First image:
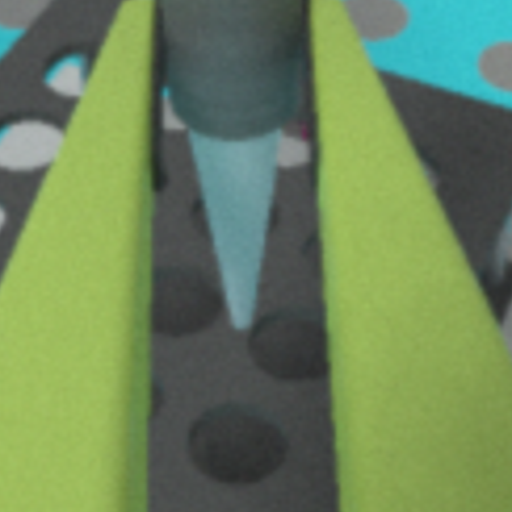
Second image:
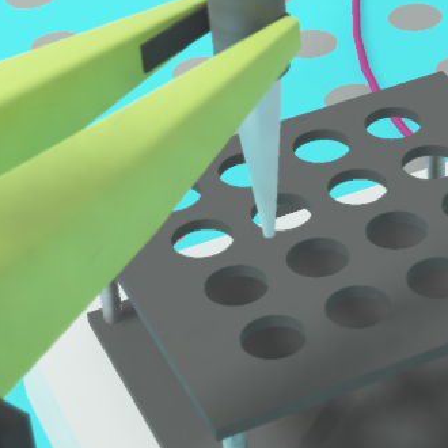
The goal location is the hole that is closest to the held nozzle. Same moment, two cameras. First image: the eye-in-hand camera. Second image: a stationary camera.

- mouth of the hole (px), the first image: [238, 442]
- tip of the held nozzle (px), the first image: [241, 321]
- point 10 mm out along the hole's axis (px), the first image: [236, 403]
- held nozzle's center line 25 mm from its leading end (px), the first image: [237, 191]
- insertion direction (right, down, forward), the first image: [-0.03, 0.78, 0.63]
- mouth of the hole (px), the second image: [273, 336]
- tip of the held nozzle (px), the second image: [269, 234]
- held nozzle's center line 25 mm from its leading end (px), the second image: [259, 133]
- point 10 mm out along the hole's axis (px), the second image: [270, 300]
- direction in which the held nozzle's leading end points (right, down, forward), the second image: [0.05, 0.84, 0.55]
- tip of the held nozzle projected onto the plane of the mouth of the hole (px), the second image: [279, 337]
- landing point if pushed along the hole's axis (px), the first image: [246, 440]
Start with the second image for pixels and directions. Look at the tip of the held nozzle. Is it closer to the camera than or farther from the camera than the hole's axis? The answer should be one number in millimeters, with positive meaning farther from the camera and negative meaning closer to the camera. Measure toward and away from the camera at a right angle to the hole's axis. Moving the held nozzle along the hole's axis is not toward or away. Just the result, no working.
-0.5
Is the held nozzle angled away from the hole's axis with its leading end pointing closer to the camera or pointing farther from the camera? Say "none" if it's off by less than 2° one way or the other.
none
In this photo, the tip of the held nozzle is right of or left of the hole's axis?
right
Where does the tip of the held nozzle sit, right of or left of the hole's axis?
right
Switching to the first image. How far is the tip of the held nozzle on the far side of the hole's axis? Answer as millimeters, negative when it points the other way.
0.4
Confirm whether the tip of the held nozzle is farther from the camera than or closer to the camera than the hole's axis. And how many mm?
0.4 mm farther
